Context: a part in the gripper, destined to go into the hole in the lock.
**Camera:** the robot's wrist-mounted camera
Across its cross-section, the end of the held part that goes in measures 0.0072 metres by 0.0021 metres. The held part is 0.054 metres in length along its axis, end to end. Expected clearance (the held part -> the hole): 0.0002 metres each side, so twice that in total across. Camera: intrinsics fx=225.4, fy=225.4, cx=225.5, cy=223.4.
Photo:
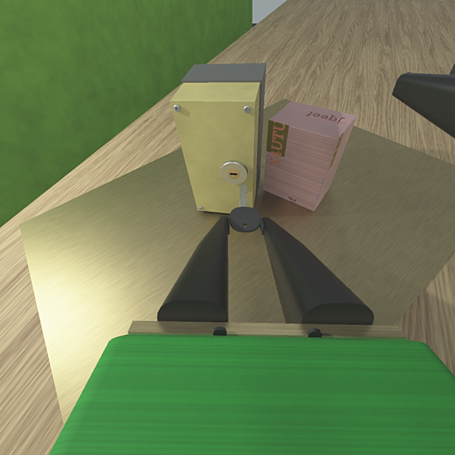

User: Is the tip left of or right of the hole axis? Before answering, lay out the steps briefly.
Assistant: Tip at (243, 185), hole at (233, 174)
Gap along the axis ≈ 15.2 mm
Pushed straight in, it lands at (245, 174)
Its miss has a component of 11.7 px right
Scale that way ≈ 1.01 px/mm
Offset = 11.7 / 1.01 = 11.6 mm
=> right

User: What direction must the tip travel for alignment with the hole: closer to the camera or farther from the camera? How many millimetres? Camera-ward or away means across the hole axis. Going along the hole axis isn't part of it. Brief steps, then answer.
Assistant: Tip at (243, 185), hole at (233, 174)
Gap along the axis ≈ 15.2 mm
Pushed straight in, it lands at (245, 174)
Its miss has a component of 2.1 px closer to the camera
Scale that way ≈ 0.79 px/mm
Offset = 2.1 / 0.79 = 2.7 mm
=> 2.7 mm farther

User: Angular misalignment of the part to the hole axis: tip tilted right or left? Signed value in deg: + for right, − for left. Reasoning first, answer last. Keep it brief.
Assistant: Tip at (243, 185)
50 mm back along its center line: (245, 227)
If it were straight, that would be at (234, 226)
The difference has a component of 10.9 px right
At about 1.24 px/mm, that's 10.9 / 1.24 = 8.8 mm
Its rear end leans asin(8.8 / 50) = 10° that way, so its tip points left
=> -10

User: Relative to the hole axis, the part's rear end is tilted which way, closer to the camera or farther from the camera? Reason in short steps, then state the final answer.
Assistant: If it were straight, the part would be seen about 43° from end-on
It's seen about 42° from end-on
Its rear end leans 43 - 42 = 1° closer to the camera, so its tip points farther from the camera
=> closer
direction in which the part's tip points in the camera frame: [0.01, -0.78, 0.62]
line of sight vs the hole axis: 41°
